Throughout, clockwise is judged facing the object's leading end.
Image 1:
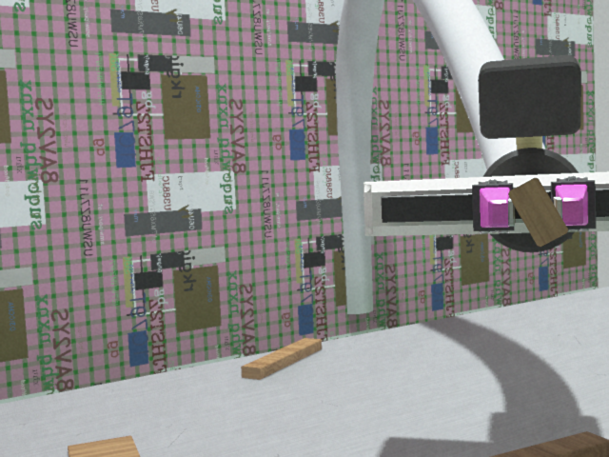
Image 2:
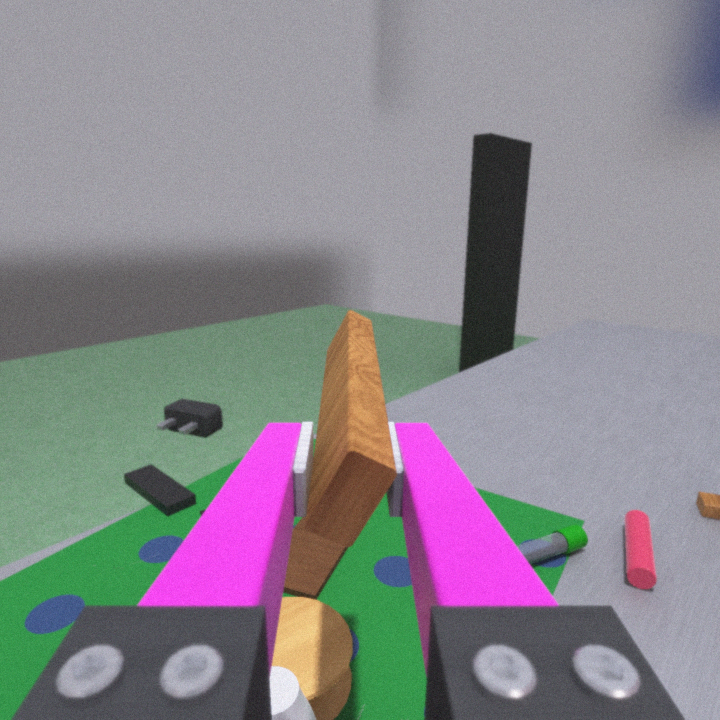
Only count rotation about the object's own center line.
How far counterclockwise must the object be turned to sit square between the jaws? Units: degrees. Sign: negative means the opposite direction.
-28

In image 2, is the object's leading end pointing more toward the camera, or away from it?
Away
